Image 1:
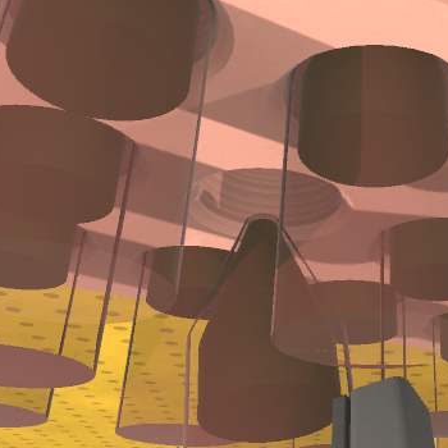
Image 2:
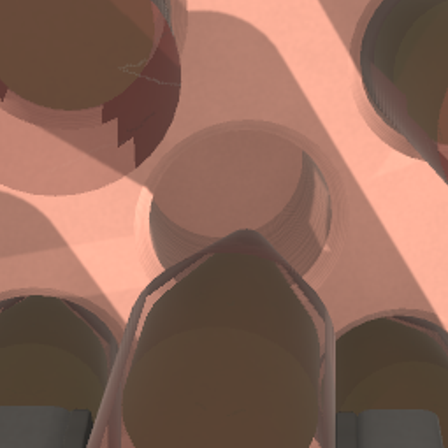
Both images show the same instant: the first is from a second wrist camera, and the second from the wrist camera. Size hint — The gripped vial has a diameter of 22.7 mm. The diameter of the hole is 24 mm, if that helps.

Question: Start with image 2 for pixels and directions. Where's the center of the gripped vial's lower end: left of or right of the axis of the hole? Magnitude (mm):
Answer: 0.6 mm left

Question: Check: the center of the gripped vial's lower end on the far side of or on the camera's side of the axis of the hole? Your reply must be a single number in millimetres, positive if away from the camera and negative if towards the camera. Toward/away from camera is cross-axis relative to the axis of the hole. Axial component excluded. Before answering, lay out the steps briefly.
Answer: Image 2: tip at x=246, y=248, hole at x=243, y=223
Image 1: tip at x=262, y=223, hole at x=269, y=208
Let g be the gap along the axis, d the offset away from image 2's camera, and s the offset to the right in image 2
s ≈ -0.6 mm
In image 2 it looks 3.1 mm out along the axis: 0.38 g + 0.92 d + 0.01 s = 3.1
In image 1 it looks 2.5 mm out along the axis: 0.9 g - 0.29 d + 0.31 s = 2.5
Solving: g = 3.6 mm, d = 1.9 mm
=> 1.9

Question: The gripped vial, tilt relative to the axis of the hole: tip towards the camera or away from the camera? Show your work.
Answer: Tip at x=246, y=248
30 mm back along its center line: x=221, y=403
If it were straight, that would be at x=281, y=368
The difference has a component of 17.7 px away from the camera
At about 9.1 px/mm, that's 17.7 / 9.1 = 1.9 mm
Its back end leans asin(1.9 / 30) = 4° that way, so its tip points towards the camera
=> towards

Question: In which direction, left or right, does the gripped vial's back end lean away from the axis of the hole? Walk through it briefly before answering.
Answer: Tip at x=246, y=248
30 mm back along its center line: x=221, y=403
If it were straight, that would be at x=281, y=368
The difference has a component of 68.3 px left
At about 10.26 px/mm, that's 68.3 / 10.26 = 6.7 mm
Its back end leans asin(6.7 / 30) = 13° that way, so its tip points right
=> left
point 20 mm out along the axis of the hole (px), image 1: x=260, y=328
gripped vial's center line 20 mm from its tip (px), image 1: x=267, y=337
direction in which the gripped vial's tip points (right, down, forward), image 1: [-0.11, -0.74, 0.66]
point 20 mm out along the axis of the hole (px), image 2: x=264, y=290
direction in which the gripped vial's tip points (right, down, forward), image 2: [0.01, -0.31, 0.95]
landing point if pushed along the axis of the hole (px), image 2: x=242, y=237
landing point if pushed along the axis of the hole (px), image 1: x=263, y=203
